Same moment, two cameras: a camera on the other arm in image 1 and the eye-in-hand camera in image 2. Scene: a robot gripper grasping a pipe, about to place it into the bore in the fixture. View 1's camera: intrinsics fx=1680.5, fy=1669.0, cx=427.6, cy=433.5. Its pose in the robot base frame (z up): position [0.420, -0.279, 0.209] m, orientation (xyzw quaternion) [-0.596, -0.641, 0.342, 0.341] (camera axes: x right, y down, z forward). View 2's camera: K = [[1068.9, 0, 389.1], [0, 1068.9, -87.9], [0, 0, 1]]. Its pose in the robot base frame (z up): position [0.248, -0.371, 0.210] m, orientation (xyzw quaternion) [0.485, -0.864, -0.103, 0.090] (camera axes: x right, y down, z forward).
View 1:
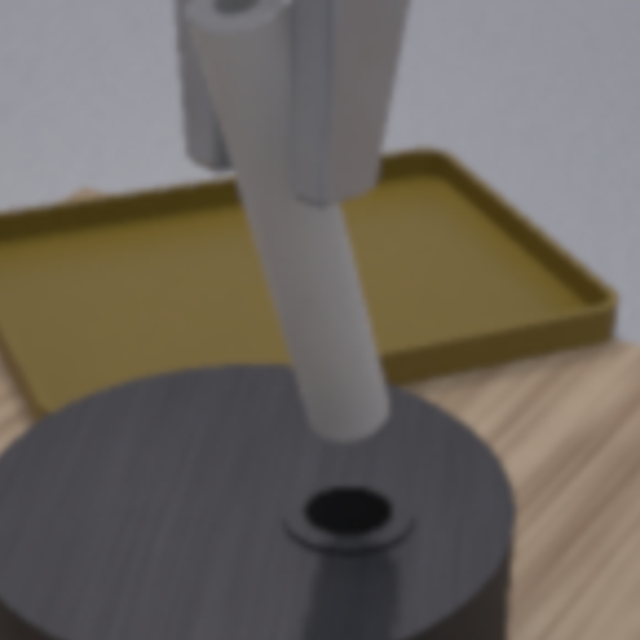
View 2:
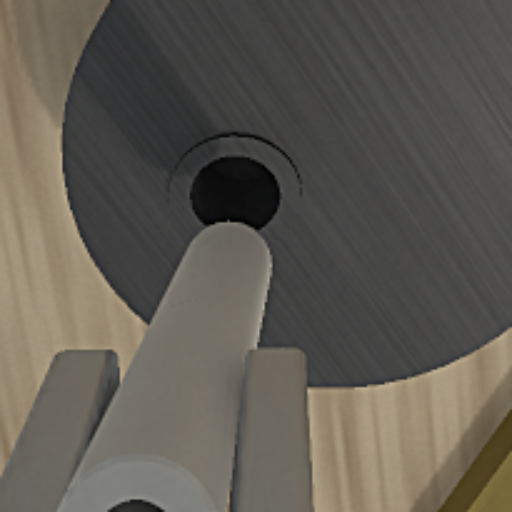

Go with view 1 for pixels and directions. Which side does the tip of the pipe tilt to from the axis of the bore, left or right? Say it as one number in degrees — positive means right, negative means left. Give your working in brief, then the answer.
Tip at (349, 411)
50 mm back along its center line: (288, 191)
If it were straight, that would be at (350, 145)
The difference has a component of 60.7 px left
At about 6.42 px/mm, that's 60.7 / 6.42 = 9.5 mm
Its tail end leans asin(9.5 / 50) = 11° that way, so its tip points right
Answer: 11
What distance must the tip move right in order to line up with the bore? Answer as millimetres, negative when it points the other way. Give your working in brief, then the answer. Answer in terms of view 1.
Tip at (349, 411), bore at (348, 510)
Gap along the axis ≈ 20.7 mm
Pushed straight in, it lands at (348, 508)
Its miss has a component of 0.0 px right
Scale that way ≈ 5.53 px/mm
Offset = 0.0 / 5.53 = 0.0 mm
Answer: 0.0
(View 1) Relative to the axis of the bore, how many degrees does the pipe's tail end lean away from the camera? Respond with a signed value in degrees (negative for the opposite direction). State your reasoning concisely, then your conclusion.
If it were straight, the pipe would be seen about 59° from end-on
It's seen about 45° from end-on
Its tail end leans 59 - 45 = 14° closer to the camera, so its tip points farther from the camera
Answer: -14
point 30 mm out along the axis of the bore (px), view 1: (349, 368)
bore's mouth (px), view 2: (235, 196)
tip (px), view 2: (228, 265)
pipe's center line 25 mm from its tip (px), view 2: (211, 315)
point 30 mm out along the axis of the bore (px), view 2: (219, 297)
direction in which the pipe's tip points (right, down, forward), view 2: [-0.06, 0.05, 1.00]
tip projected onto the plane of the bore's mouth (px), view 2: (238, 199)
